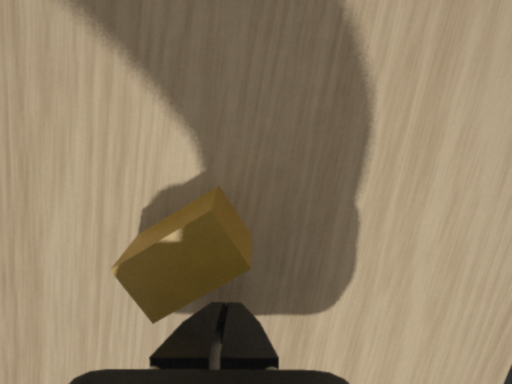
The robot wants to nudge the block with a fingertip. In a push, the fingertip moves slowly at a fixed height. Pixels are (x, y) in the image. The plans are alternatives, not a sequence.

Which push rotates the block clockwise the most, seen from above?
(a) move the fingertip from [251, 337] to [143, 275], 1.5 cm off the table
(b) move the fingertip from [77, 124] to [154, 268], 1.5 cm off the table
(a)

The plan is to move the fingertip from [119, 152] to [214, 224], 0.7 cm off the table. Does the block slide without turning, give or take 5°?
No

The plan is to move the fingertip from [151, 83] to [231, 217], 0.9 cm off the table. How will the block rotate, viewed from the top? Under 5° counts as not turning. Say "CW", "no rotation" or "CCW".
CW

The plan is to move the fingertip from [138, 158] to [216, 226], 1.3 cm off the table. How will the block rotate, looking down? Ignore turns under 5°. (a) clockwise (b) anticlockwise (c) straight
a

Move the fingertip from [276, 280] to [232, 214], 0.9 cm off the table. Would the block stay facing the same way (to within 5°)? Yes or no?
No

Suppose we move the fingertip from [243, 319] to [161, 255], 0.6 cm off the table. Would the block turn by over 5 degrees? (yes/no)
yes
